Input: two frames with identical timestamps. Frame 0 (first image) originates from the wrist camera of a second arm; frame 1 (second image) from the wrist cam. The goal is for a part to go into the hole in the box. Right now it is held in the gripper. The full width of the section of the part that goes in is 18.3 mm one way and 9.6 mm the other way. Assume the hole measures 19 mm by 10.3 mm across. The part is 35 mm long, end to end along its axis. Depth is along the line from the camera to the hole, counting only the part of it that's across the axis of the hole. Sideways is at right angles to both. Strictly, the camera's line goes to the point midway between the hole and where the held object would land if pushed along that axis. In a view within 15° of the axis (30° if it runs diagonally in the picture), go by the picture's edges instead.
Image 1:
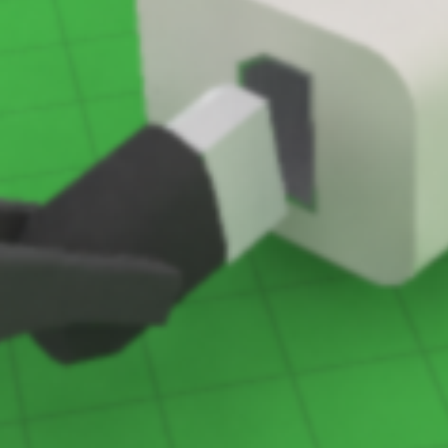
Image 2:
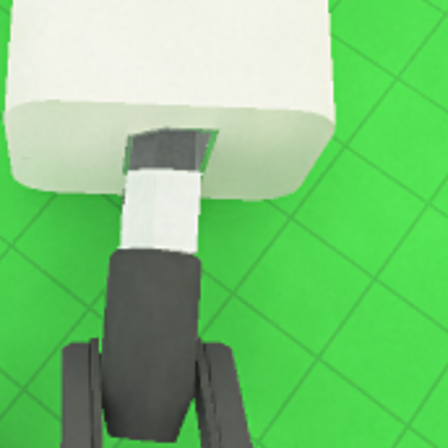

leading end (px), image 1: [249, 142]
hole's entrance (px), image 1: [276, 128]
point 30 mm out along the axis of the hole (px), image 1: [103, 248]
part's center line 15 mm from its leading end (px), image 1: [162, 213]
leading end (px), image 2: [159, 182]
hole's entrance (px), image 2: [166, 156]
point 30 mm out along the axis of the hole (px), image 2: [164, 368]
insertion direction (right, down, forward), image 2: [0.05, -0.93, 0.36]
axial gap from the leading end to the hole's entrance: 3.9 mm
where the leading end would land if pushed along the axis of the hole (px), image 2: [160, 157]
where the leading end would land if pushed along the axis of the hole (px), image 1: [270, 128]
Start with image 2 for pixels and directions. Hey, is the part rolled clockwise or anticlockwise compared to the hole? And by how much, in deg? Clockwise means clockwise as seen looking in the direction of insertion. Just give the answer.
0°
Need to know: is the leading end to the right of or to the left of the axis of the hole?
left
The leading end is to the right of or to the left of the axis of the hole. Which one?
left
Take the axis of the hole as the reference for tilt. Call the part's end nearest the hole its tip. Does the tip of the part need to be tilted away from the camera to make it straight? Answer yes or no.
yes
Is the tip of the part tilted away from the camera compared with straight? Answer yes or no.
no
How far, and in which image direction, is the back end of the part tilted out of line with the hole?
4° to the left
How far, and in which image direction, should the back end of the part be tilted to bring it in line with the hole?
4° to the right
